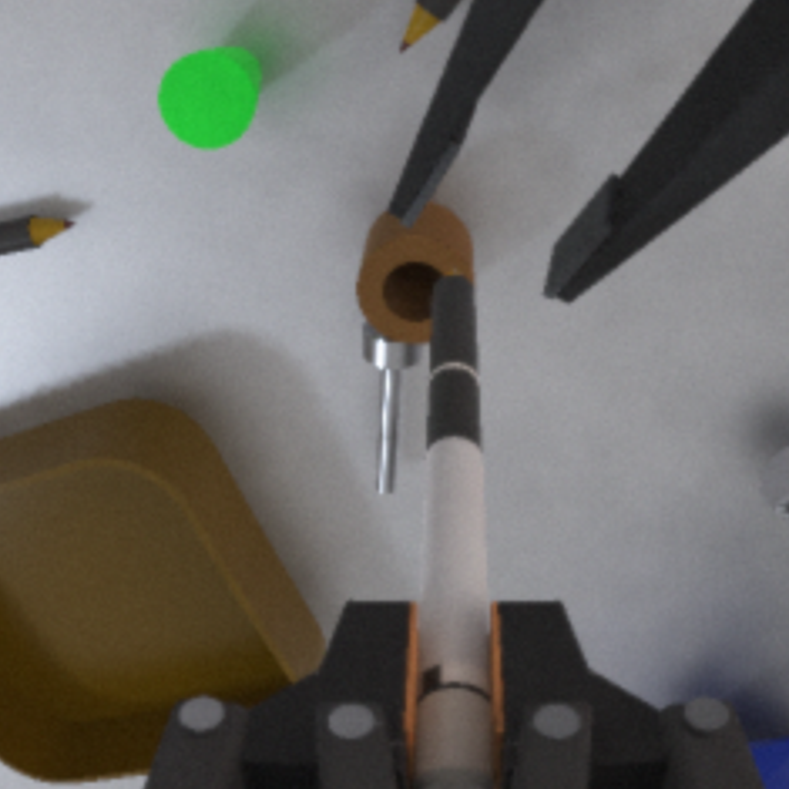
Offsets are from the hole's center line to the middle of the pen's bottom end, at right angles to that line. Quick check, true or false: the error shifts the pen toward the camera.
True
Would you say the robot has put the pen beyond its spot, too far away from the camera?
No
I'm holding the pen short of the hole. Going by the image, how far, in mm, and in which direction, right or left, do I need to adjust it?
8.1 mm, left
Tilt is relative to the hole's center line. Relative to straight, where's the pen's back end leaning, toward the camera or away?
It's leaning away from the camera.
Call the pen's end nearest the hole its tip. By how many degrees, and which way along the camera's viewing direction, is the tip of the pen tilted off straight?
2.5° toward the camera
